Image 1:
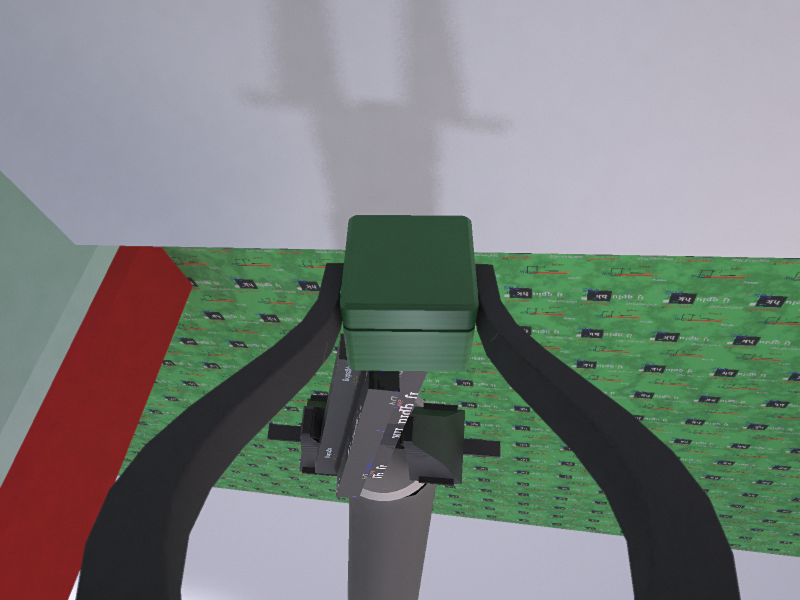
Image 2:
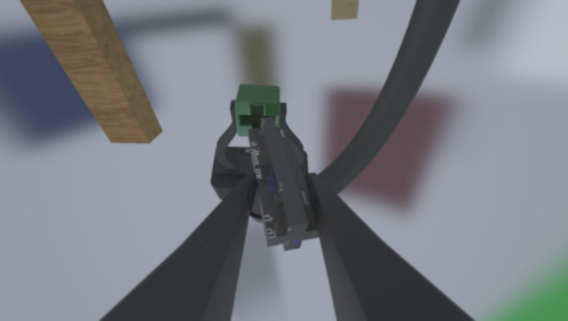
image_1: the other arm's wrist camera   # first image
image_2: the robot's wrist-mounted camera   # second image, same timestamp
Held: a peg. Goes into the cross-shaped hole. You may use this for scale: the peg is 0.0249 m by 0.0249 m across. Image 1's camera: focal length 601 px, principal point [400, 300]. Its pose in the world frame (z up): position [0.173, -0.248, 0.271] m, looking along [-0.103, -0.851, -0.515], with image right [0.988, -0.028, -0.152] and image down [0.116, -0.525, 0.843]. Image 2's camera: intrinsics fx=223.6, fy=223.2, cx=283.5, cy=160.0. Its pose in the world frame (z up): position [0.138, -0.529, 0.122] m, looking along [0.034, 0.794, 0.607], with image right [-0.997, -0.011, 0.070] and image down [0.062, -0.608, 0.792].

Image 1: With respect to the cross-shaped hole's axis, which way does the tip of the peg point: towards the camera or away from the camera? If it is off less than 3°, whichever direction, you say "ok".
ok

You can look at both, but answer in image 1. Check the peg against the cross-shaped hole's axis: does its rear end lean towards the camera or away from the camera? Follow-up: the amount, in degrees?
away, 1°

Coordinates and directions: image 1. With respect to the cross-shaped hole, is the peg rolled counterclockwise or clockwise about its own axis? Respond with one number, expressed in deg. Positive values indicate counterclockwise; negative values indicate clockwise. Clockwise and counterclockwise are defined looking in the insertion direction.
-1

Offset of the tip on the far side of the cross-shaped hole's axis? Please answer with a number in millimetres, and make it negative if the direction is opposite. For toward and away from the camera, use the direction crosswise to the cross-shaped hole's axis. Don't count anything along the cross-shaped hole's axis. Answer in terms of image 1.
-1.1

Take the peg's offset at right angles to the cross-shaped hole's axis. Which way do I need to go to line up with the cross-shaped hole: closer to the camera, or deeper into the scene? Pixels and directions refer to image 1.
Deeper into the scene.

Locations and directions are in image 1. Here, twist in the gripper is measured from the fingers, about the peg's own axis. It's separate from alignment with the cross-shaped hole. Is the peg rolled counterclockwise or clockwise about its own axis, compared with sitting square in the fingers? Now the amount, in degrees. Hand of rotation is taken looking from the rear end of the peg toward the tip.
clockwise, 5°

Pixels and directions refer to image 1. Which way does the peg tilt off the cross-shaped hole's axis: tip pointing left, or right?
right

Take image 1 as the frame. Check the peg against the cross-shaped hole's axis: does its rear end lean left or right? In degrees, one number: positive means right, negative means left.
-11

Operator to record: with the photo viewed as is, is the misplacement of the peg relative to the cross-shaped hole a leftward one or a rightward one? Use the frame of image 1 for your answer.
Leftward
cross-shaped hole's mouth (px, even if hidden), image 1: [408, 323]
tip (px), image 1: [384, 351]
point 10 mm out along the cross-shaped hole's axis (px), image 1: [408, 345]
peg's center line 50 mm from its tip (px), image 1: [359, 432]
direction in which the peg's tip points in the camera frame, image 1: [0.19, -0.62, -0.76]
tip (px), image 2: [266, 132]
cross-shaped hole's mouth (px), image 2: [257, 121]
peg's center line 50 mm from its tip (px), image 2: [282, 190]
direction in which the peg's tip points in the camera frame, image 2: [-0.22, -0.70, 0.68]
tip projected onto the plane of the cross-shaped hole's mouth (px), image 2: [267, 123]
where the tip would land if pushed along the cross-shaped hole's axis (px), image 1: [383, 326]
